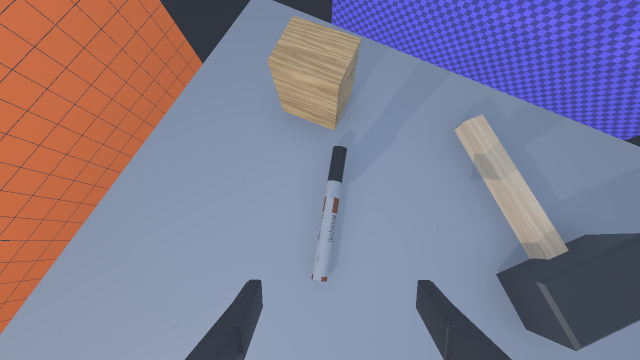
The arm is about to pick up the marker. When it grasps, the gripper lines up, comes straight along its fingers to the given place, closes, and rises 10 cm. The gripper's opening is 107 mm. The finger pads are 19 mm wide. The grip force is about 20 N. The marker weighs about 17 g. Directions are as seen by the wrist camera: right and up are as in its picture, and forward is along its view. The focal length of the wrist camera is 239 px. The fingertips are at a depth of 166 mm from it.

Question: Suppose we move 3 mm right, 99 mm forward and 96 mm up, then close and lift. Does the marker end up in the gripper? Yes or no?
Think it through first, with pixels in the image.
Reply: Open fingertips: [286, 165] and [382, 164]
Their height above the table: 9 mm
Way in: clear.
The fingers overlap it by 13 mm from their tips.
Width at the pads: 17 mm
Once gripped, the pads press on it head-on.
Weight: about 17 g
Center of mass: [330, 209]
The pads can hold that.
Answer: Yes

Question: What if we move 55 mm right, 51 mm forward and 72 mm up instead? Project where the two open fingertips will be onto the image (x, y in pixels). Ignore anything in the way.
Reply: [335, 188] and [453, 188]

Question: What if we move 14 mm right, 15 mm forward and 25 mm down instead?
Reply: [285, 316] and [426, 317]

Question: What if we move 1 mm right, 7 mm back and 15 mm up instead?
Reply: [261, 276] and [422, 276]

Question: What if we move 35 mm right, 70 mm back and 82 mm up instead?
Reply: [307, 172] and [574, 171]

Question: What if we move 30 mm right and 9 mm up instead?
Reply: [305, 281] and [459, 281]

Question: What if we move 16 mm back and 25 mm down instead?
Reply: [256, 346] and [427, 347]

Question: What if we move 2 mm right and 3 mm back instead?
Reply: [264, 295] and [421, 296]

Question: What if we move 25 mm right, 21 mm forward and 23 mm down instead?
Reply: [300, 310] and [437, 311]
